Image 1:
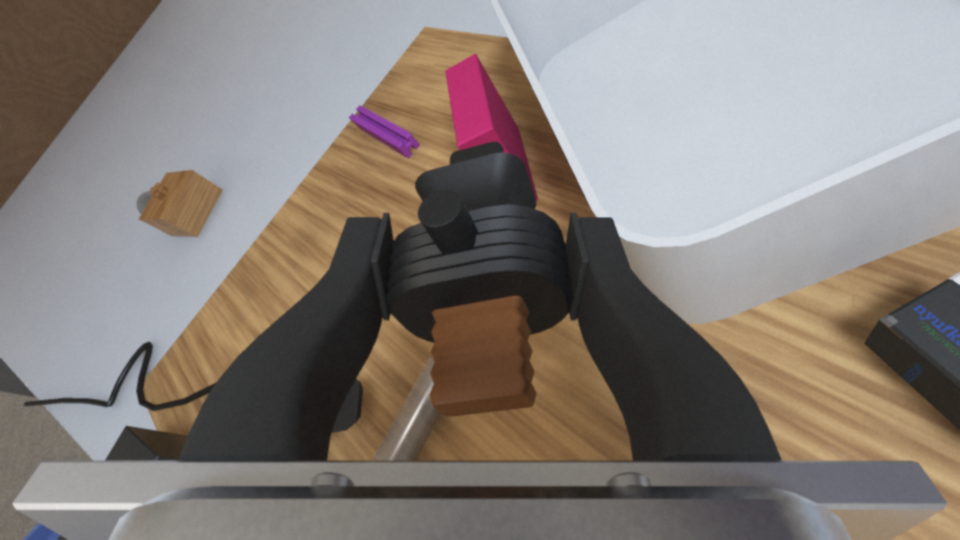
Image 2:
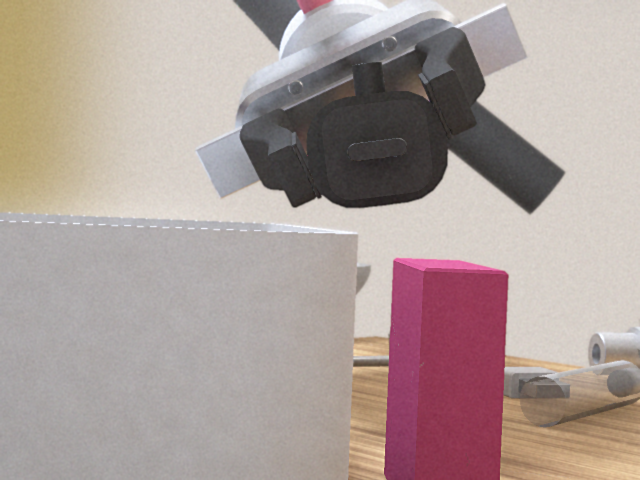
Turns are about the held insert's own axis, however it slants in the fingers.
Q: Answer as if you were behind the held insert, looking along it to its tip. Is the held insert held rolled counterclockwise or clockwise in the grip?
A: Counterclockwise
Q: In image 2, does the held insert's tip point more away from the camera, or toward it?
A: Toward
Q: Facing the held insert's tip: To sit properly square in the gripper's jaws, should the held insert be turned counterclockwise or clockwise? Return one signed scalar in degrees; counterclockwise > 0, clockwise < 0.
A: 17
